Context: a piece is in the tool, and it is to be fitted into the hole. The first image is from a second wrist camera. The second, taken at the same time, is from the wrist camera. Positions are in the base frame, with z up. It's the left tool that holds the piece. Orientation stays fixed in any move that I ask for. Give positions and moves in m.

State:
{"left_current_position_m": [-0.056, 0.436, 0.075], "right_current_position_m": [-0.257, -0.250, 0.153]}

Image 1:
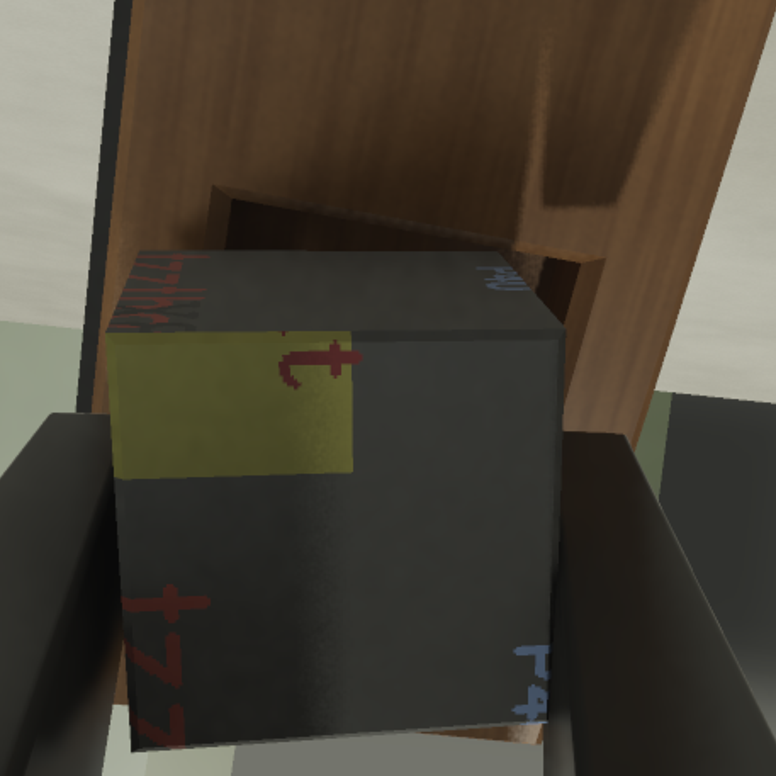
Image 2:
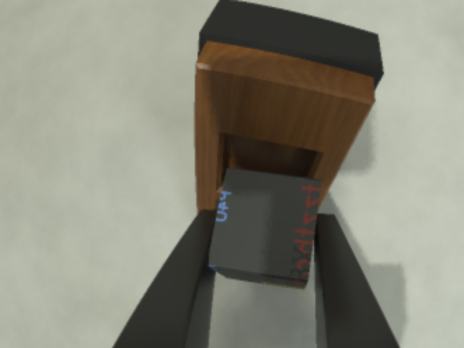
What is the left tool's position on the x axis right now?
-0.056
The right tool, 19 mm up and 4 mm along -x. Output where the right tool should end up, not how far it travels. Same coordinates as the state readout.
[-0.261, -0.250, 0.172]
